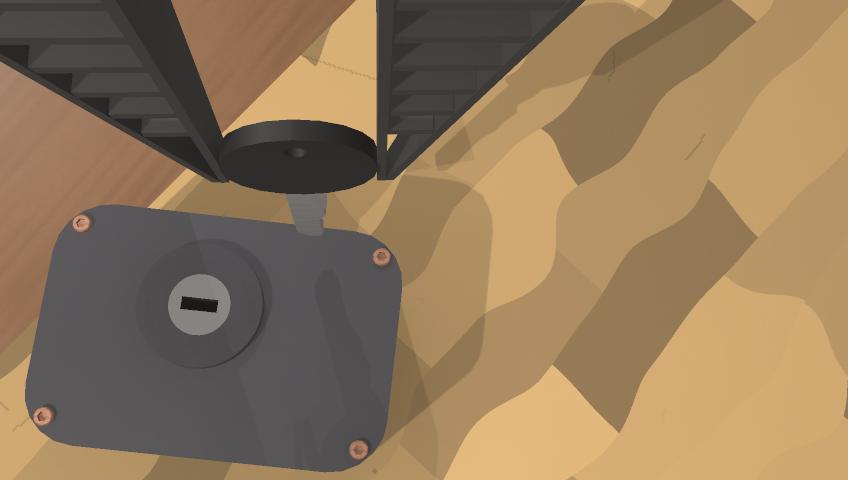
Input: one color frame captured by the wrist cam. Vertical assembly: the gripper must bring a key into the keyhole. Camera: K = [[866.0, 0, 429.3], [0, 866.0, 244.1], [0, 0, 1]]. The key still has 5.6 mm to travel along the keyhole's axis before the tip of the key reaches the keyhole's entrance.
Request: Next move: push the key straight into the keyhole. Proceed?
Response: Not yet. Swing the key's rear end 2.3 deg toward the bottom of the picture, pivoting on its tip. Turn it 7.9 deg clockwise, as seen from its rear end. Shift the key 25.8 mm left and 15.9 mm toward the bottom of the picture. Then guide it straight in.
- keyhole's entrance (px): (199, 304)
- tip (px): (316, 230)
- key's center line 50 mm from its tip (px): (296, 147)
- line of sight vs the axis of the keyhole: 14.7 deg
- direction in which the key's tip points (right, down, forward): [-0.06, 0.26, 0.96]
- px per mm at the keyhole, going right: 4.6
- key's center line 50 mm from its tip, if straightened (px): (292, 159)
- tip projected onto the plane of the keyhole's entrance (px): (318, 235)
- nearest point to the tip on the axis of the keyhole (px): (193, 300)
